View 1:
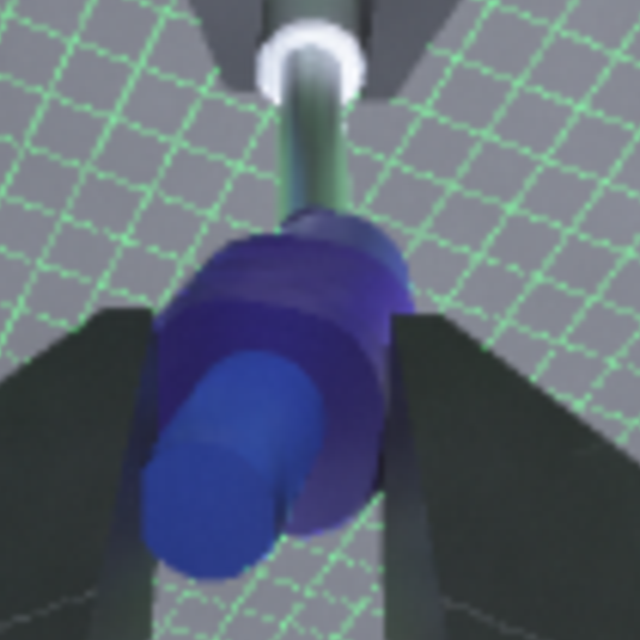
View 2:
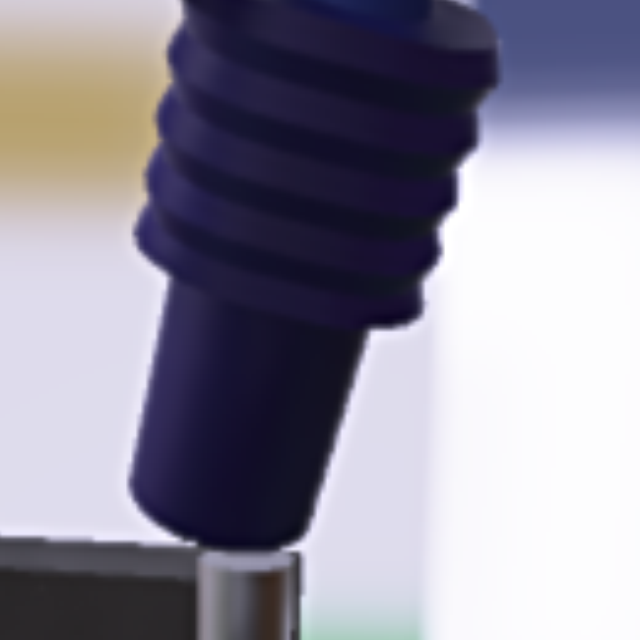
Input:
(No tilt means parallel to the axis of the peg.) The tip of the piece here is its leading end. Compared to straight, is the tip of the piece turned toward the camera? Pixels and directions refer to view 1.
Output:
No
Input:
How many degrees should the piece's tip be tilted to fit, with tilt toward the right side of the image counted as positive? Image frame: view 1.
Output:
-10°
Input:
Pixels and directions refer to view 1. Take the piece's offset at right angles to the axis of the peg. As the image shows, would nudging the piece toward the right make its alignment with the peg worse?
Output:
Yes
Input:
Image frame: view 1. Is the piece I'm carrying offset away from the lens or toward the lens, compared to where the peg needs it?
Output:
It's offset away from the lens.
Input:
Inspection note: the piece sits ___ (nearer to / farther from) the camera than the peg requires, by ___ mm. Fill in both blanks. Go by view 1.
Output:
Farther from, 2.4 mm
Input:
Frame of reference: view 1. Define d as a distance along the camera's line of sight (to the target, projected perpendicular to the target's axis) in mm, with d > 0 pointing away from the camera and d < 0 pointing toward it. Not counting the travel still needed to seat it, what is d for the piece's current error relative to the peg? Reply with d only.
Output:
2.4
